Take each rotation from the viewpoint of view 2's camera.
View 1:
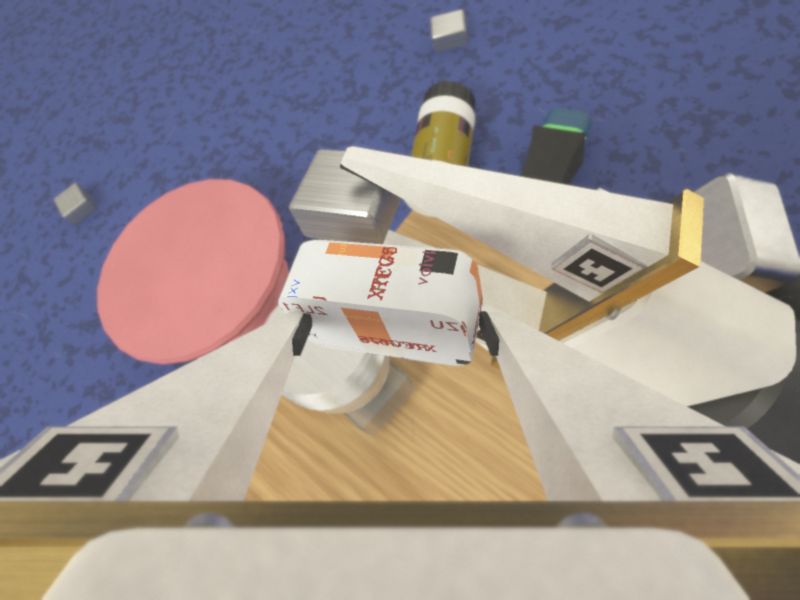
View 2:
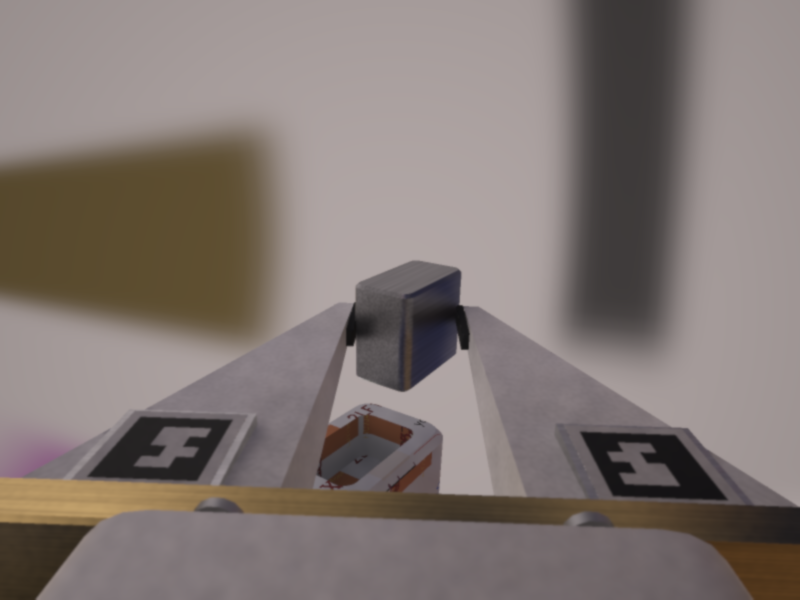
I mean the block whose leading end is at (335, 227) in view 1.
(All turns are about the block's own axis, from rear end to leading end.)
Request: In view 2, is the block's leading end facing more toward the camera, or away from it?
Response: away

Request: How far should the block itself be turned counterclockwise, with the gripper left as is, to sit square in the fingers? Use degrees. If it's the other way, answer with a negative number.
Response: +31

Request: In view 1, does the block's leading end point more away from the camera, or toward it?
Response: toward
